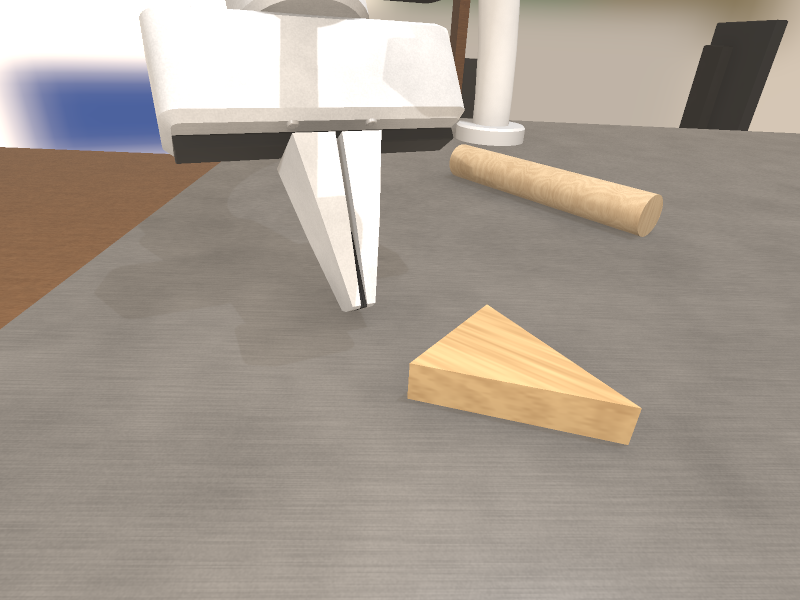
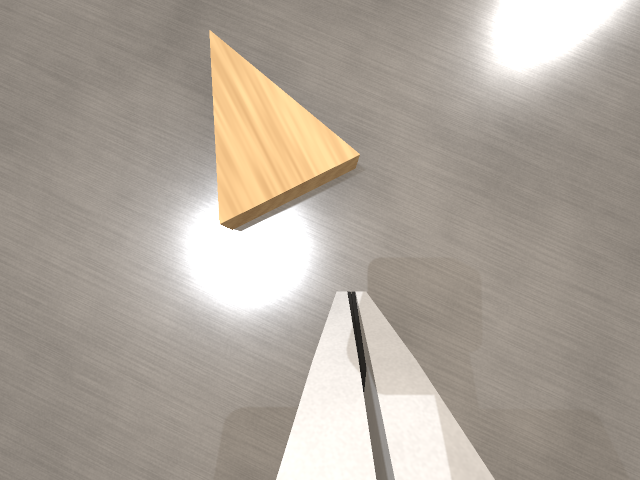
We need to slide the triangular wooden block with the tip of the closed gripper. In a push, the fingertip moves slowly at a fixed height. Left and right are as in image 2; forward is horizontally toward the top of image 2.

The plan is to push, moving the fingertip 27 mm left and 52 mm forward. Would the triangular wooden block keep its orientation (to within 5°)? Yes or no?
Yes
